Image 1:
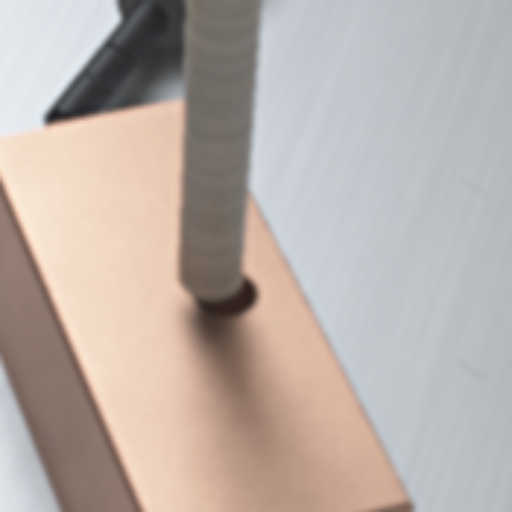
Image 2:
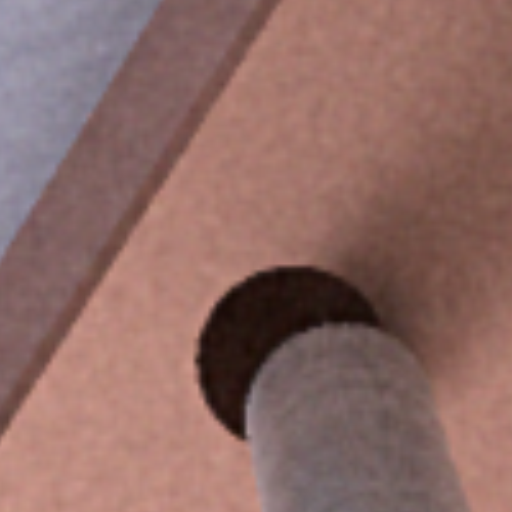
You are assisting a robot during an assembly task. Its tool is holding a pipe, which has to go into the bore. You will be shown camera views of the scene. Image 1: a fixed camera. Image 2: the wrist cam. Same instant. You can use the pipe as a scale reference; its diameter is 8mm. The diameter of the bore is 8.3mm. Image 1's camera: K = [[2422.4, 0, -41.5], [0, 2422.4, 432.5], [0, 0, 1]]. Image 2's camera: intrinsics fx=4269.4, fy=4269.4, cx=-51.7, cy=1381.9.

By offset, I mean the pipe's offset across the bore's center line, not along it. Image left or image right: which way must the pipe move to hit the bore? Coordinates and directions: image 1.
Image right
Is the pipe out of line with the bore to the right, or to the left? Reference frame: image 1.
left
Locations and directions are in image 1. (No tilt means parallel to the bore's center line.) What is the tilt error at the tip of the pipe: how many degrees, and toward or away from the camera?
3° away from the camera
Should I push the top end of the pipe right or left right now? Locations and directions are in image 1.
Right
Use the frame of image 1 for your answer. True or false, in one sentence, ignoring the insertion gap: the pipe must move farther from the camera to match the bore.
True, it must move farther from the camera.
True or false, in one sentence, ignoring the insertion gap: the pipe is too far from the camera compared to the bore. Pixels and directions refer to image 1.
False, it is not too far from the camera.
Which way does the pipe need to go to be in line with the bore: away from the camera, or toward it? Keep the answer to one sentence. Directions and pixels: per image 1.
It needs to go away from the camera.
